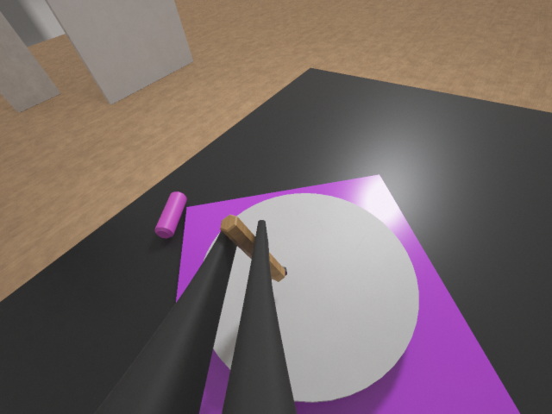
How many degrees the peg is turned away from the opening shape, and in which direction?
9.2° clockwise
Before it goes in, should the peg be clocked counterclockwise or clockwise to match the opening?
counterclockwise
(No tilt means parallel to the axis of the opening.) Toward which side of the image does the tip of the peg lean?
Right
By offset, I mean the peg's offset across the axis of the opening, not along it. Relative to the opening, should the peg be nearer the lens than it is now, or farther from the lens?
Farther
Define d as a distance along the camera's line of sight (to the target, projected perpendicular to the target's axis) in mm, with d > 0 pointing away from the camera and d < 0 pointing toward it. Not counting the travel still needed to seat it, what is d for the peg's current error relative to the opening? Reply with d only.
-6.7
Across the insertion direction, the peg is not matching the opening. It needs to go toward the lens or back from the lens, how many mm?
Back from the lens, 6.7 mm.
